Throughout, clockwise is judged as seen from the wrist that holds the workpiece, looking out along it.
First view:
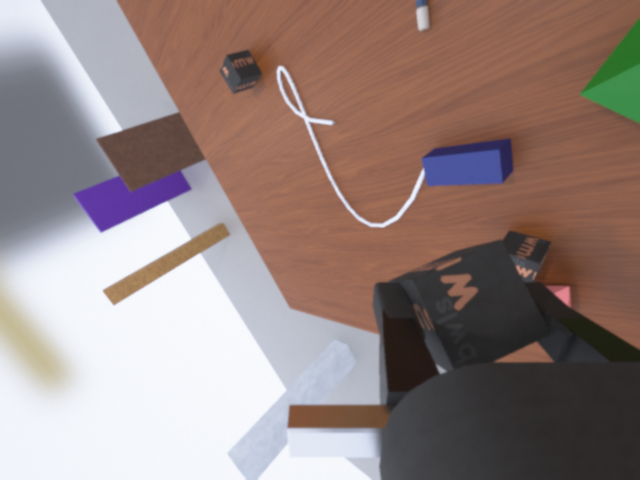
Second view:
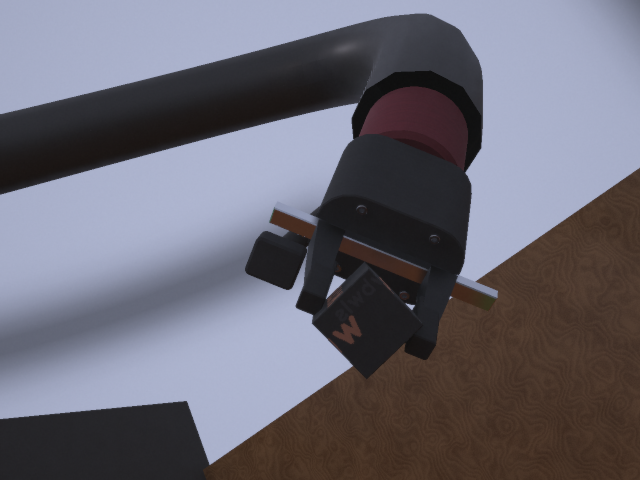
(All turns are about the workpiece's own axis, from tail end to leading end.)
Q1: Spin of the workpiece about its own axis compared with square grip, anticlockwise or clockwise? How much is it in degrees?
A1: anticlockwise, 24 deg
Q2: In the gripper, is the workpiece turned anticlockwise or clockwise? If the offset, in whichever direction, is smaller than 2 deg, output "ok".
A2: anticlockwise
